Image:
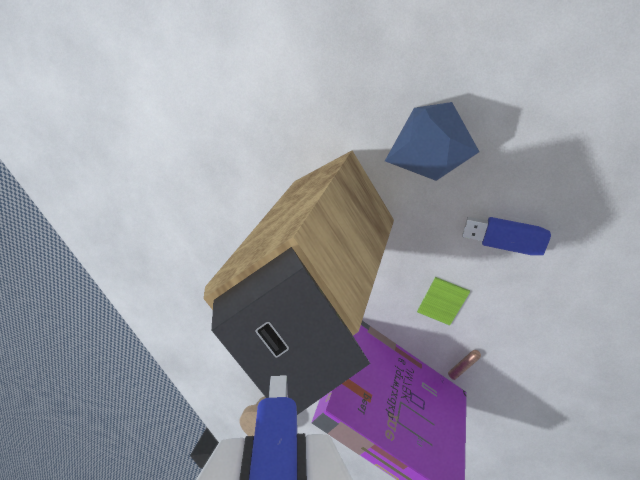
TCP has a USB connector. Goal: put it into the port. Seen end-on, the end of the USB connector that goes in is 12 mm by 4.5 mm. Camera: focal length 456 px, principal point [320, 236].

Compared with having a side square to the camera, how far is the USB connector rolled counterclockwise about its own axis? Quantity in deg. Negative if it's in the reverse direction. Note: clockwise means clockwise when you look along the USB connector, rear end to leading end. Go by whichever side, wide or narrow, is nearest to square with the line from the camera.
5

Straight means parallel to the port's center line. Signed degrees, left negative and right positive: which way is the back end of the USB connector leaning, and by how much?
-9°

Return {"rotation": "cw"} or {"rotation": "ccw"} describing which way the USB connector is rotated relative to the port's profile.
{"rotation": "cw"}

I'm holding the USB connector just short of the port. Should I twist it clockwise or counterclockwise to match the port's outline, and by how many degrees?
Counterclockwise, 31 degrees.

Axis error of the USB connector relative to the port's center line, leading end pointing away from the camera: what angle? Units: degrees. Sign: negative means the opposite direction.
-4

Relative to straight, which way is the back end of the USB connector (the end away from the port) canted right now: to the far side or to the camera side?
Far side

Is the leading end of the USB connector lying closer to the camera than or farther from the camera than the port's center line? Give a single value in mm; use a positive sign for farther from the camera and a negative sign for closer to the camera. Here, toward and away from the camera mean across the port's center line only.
-0.2
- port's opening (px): [272, 339]
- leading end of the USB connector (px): [279, 393]
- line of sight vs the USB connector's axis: 37 degrees
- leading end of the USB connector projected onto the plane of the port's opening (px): [268, 340]
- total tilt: 10 degrees
